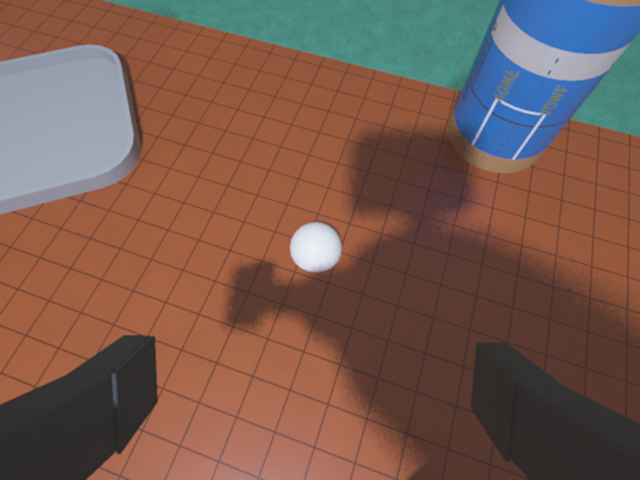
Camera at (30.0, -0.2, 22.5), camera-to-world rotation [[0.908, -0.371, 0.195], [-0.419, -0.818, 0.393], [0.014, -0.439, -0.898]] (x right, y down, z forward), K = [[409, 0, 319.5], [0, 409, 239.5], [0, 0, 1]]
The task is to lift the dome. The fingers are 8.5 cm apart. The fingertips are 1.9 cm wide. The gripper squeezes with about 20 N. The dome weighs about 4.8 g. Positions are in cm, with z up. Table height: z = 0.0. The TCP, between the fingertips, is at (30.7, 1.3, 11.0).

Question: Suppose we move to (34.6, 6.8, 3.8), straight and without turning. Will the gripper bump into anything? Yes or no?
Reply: No

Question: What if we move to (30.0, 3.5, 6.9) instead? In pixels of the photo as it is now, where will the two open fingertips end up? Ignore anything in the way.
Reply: (160, 338) and (385, 343)

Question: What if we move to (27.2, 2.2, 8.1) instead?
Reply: (74, 404) and (335, 409)
